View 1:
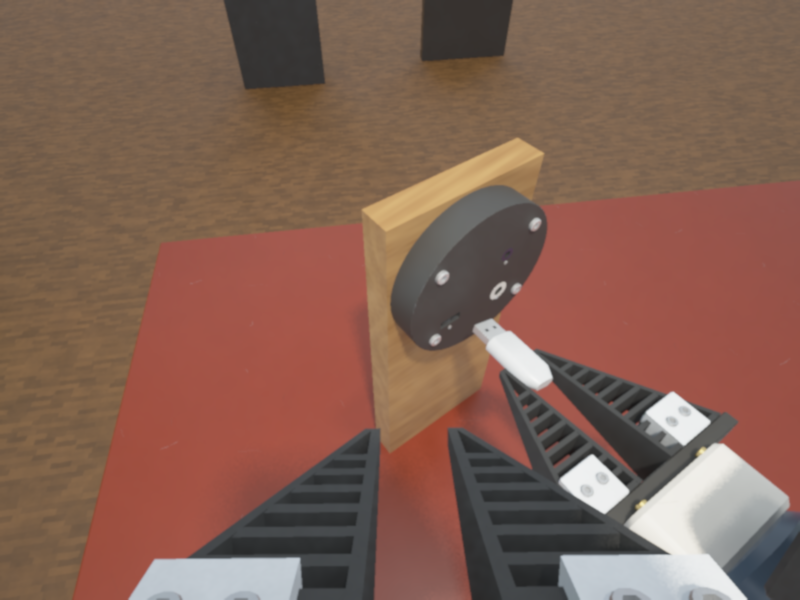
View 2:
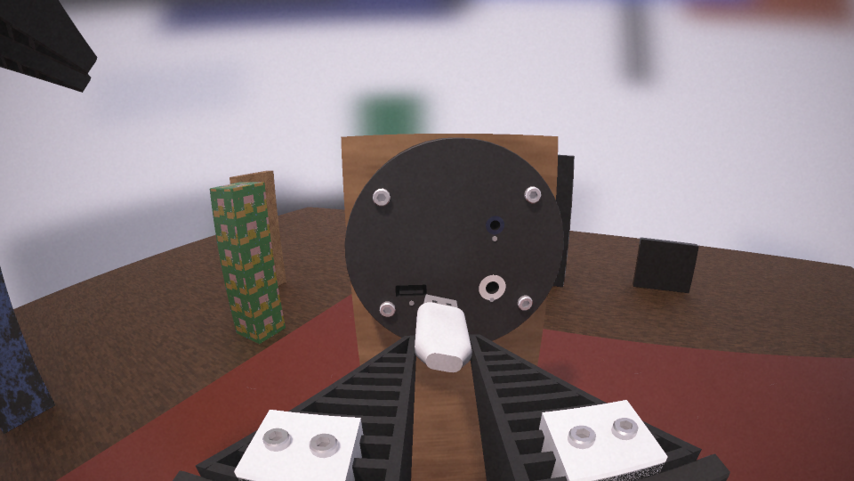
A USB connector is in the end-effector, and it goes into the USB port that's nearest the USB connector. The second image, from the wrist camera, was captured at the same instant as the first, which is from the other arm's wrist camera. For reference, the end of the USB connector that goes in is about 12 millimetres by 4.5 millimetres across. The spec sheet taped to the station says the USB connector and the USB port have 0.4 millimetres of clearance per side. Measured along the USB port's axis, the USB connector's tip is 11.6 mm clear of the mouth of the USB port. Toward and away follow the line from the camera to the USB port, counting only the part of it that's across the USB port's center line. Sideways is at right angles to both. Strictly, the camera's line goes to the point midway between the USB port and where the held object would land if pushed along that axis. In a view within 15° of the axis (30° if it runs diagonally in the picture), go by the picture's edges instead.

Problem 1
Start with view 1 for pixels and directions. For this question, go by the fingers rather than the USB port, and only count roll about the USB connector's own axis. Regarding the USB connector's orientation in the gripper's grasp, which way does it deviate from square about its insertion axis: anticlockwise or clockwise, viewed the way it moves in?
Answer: Clockwise
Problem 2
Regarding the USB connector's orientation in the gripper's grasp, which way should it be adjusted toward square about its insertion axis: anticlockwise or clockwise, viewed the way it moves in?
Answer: Anticlockwise
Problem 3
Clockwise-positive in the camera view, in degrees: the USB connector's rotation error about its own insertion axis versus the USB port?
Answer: 14°
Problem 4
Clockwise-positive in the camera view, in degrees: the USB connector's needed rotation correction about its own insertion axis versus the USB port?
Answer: -14°
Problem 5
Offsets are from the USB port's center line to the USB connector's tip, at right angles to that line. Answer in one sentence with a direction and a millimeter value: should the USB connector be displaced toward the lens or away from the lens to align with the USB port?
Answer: It should be displaced 5.6 mm toward the lens.
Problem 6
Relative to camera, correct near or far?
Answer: Near
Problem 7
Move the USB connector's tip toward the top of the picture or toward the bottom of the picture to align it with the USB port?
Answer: Down
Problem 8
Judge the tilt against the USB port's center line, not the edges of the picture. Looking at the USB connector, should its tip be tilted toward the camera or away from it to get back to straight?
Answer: toward
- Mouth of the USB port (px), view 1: [450, 320]
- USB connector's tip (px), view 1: [482, 324]
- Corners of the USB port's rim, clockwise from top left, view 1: [441, 323], [460, 311], [459, 317], [440, 329]
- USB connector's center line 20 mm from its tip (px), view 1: [509, 351]
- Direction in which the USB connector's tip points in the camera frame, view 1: [-0.55, -0.59, 0.59]
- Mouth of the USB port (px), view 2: [411, 291]
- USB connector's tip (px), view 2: [440, 302]
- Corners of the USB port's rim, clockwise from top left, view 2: [395, 285], [426, 284], [426, 296], [395, 297]
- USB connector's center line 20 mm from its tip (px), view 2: [441, 326]
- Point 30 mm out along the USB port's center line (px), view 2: [412, 328]
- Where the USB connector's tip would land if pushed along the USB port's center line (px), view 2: [437, 290]
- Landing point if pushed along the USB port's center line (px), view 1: [466, 310]
